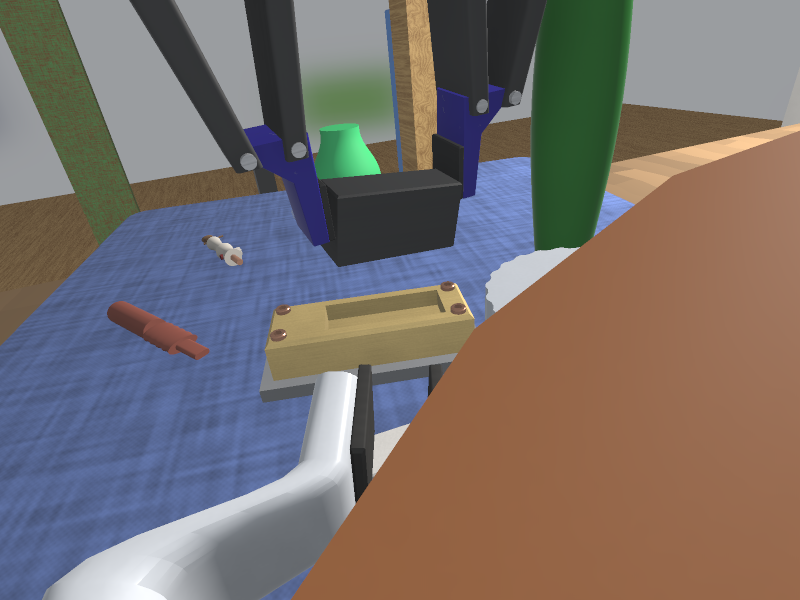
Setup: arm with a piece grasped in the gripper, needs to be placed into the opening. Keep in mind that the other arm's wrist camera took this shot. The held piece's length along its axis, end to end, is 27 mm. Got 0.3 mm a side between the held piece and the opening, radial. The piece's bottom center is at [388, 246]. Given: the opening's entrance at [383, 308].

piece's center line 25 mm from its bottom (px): [391, 186]
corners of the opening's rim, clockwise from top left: [325, 305], [436, 289], [446, 312], [324, 329]
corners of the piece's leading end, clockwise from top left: [322, 246], [429, 229], [451, 246], [338, 267]
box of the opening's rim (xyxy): [324, 289, 446, 329]
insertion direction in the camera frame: [0.09, 0.87, 0.49]
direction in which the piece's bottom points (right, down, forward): [-0.07, 0.84, 0.53]
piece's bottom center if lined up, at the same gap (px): [375, 247]
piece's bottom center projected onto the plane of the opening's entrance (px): [395, 308]

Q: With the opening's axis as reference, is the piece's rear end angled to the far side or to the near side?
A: near side

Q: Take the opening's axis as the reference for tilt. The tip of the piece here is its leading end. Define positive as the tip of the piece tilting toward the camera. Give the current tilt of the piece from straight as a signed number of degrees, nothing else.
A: -3

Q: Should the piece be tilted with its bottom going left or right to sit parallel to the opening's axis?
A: right

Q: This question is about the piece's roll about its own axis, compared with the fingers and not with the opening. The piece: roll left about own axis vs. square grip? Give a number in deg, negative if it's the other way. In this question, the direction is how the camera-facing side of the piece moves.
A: +1

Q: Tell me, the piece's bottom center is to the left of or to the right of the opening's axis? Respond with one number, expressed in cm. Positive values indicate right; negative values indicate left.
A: +0.50

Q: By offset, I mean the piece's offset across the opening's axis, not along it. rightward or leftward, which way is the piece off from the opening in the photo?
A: rightward

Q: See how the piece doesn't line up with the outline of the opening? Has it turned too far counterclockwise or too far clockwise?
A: counterclockwise

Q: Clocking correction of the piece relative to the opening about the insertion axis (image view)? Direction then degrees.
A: CW 20 deg
